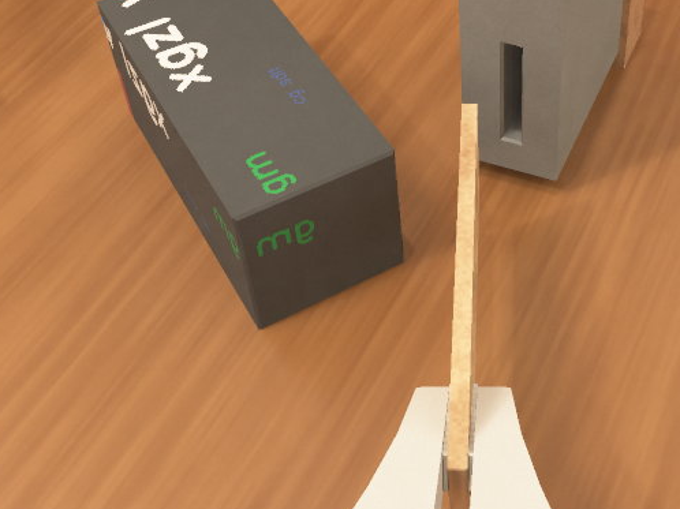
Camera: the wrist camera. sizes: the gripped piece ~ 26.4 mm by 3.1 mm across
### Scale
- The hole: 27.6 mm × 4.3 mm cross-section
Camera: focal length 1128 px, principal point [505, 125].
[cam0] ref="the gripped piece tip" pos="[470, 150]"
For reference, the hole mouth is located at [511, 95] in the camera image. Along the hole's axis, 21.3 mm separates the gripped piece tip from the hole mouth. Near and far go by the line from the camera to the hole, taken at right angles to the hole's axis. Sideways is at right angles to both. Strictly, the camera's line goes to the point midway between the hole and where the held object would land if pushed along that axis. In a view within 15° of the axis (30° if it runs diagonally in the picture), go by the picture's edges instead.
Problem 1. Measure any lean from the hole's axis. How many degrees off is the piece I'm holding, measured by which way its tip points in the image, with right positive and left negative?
-19°
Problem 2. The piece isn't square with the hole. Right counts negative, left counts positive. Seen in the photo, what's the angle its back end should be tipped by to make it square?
19°
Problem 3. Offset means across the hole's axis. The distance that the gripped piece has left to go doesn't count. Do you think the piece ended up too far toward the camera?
Yes
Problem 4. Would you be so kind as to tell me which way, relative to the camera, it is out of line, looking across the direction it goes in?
Toward the camera
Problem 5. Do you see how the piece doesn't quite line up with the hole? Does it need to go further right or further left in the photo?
It needs to go further right.
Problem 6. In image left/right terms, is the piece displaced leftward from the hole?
Yes
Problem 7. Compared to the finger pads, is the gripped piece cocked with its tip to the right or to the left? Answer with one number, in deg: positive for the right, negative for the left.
0
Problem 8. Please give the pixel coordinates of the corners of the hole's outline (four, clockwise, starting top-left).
[502, 44], [521, 48], [520, 143], [502, 138]
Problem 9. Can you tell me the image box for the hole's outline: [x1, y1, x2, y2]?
[502, 44, 521, 143]
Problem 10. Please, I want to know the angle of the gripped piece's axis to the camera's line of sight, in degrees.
45°
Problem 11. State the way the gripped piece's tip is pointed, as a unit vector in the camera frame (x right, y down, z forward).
[0.00, -0.69, 0.72]
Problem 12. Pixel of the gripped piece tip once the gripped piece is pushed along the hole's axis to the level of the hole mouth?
[507, 87]
